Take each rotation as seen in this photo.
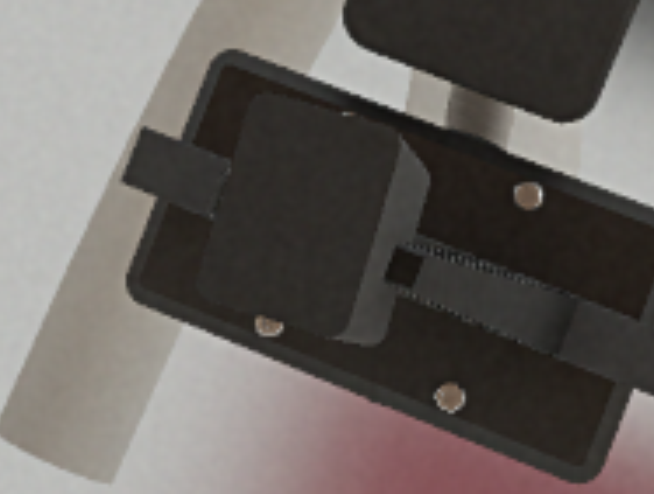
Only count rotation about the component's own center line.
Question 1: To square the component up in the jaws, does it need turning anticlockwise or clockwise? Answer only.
clockwise
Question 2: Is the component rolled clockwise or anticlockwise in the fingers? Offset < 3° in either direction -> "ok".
anticlockwise
